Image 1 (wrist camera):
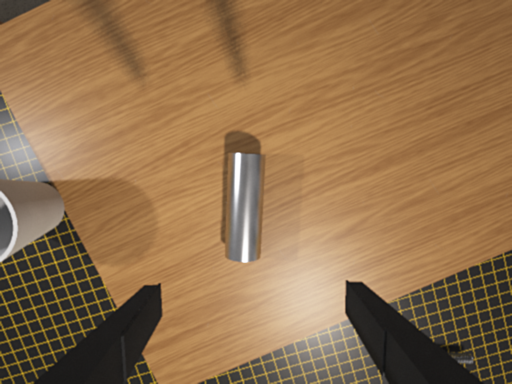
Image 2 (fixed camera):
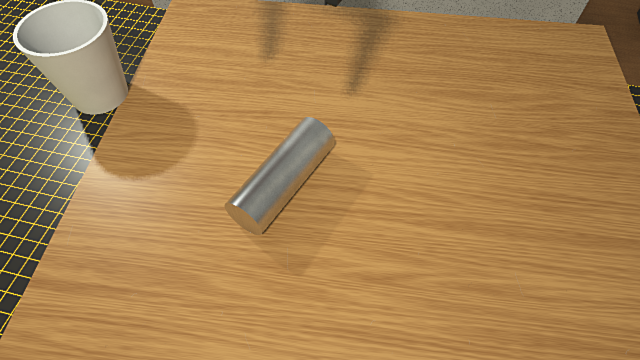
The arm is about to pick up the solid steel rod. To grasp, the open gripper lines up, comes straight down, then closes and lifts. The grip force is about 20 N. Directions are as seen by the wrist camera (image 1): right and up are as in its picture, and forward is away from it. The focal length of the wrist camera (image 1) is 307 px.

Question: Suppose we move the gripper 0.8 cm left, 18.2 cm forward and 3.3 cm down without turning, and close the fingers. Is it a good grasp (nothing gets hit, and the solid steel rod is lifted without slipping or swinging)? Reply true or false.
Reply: false

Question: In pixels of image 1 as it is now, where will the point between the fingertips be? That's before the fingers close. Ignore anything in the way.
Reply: (246, 268)

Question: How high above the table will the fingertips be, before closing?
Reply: 1.7 cm

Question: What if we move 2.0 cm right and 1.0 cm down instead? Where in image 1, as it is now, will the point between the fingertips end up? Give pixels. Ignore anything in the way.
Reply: (302, 323)

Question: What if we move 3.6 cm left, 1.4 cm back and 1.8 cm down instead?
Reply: (152, 362)
